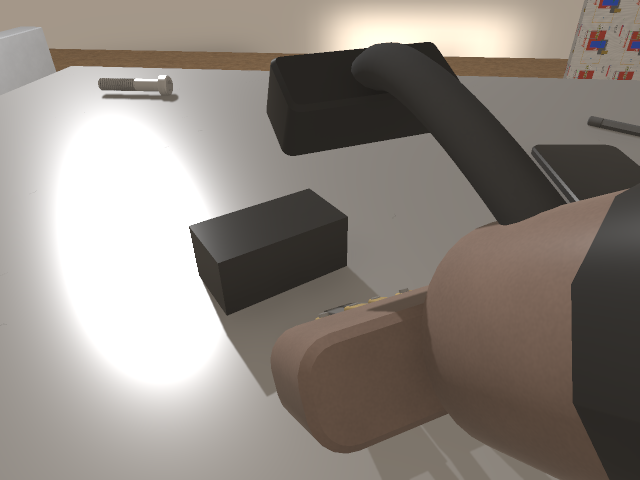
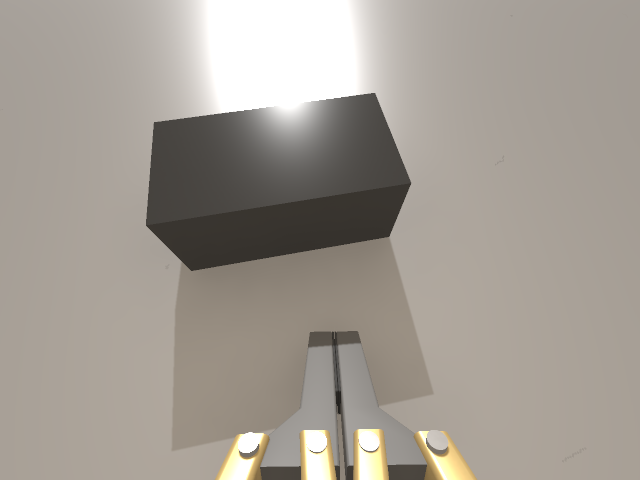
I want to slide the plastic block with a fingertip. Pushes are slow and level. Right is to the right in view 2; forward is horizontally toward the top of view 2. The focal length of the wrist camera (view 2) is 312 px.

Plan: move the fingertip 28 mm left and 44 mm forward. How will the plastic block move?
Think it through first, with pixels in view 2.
The push goes from [333, 342] to [263, 231].
In view 2, it goes mostly up.
The center of mass is at [280, 184]. Projected to the push's height, it's at [284, 204].
The push's line passes left of the center of mass.
Pushing up, left of the center of mass, turns it clockwise.
Answer: It slides, and turns clockwise by about 15° (seen from above).
